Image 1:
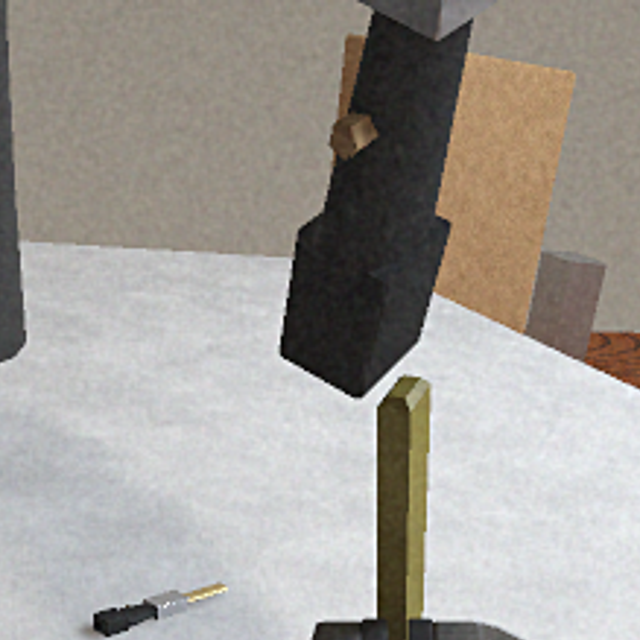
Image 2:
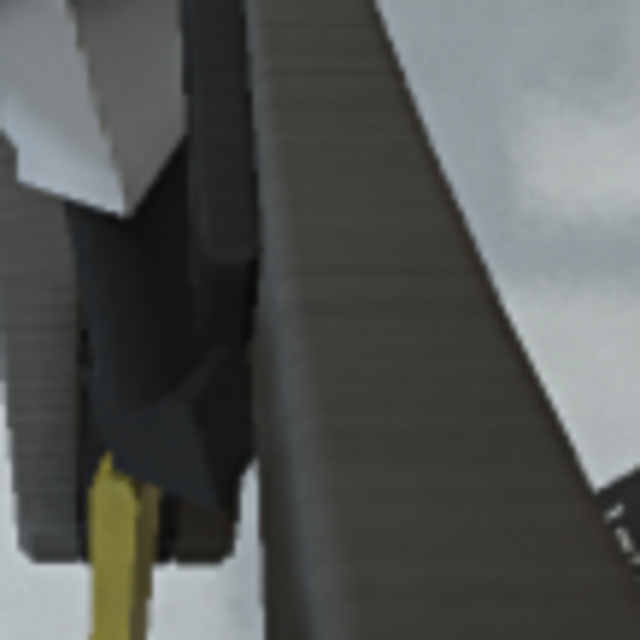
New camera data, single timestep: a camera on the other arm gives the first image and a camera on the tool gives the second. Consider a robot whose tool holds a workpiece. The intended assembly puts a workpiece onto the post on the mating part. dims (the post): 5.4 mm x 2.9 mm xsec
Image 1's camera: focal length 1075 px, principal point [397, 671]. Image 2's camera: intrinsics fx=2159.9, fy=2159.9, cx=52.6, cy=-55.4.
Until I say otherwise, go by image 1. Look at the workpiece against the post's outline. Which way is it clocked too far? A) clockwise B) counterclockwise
A
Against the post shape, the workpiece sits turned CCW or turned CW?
CW
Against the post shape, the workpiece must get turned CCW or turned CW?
CCW
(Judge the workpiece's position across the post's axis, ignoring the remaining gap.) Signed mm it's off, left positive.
4.6 mm
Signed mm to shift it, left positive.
-4.6 mm
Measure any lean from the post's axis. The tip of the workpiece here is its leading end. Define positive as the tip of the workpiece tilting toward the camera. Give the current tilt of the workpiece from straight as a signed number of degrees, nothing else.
-13
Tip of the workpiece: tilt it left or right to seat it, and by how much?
Right by 11°
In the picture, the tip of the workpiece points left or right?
left
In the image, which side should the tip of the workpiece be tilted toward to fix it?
Right
